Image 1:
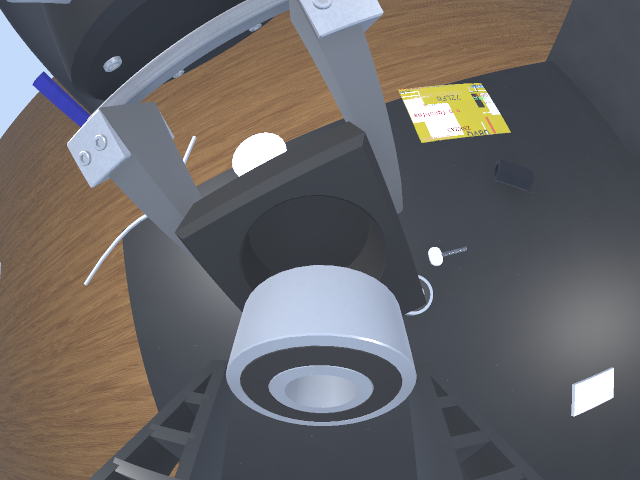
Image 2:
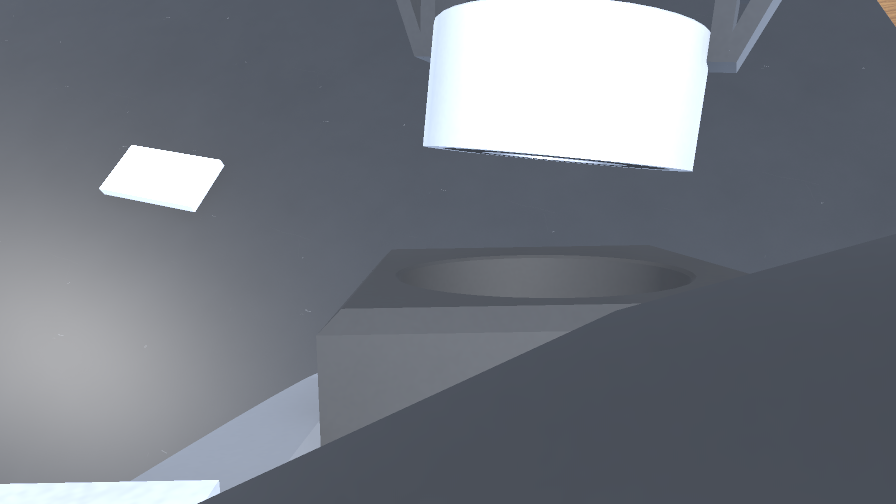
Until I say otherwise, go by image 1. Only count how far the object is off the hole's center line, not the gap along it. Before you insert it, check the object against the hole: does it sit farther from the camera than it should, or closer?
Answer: Farther

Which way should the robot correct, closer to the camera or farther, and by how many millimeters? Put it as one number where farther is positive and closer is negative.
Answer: -8.3 mm

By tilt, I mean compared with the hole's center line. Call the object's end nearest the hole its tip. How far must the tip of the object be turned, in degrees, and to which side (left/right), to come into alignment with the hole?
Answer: 7 degrees, left

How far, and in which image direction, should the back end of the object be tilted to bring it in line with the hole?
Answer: 7° to the right
